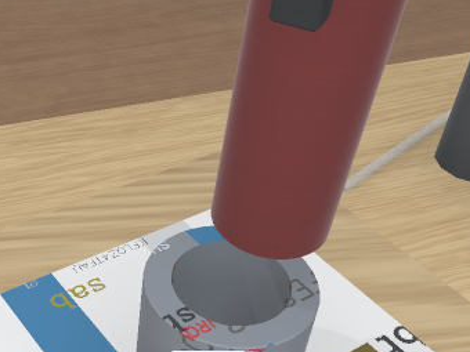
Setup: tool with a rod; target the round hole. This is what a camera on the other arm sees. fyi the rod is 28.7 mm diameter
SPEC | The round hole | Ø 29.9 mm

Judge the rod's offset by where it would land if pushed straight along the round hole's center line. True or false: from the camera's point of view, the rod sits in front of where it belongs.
False

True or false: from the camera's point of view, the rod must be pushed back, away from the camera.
False

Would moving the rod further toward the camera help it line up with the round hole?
Yes

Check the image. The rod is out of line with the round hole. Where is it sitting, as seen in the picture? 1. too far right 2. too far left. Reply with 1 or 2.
1

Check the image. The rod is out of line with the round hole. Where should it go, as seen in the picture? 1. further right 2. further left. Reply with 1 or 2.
2

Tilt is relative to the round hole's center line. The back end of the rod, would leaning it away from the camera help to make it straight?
Yes
